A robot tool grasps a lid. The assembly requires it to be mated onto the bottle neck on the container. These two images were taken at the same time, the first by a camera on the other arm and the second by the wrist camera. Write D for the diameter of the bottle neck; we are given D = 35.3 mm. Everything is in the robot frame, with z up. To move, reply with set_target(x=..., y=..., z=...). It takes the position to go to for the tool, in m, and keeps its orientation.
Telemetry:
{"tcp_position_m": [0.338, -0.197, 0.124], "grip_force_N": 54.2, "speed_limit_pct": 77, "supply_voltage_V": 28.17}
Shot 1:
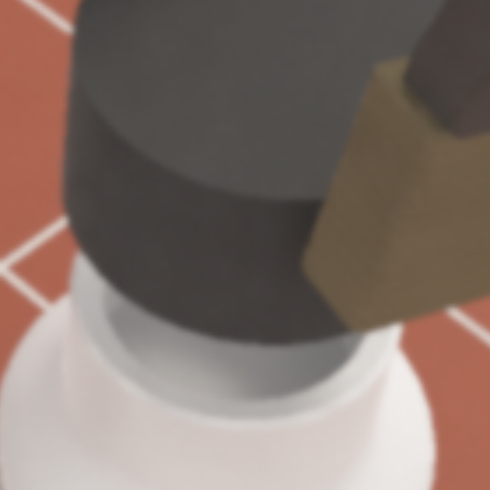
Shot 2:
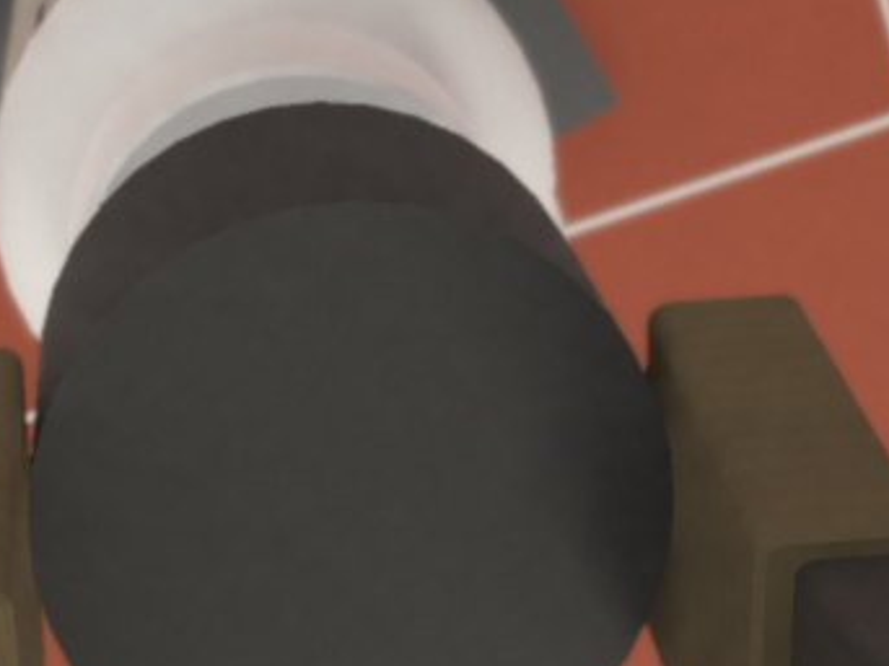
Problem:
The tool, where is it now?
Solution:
[0.338, -0.197, 0.124]
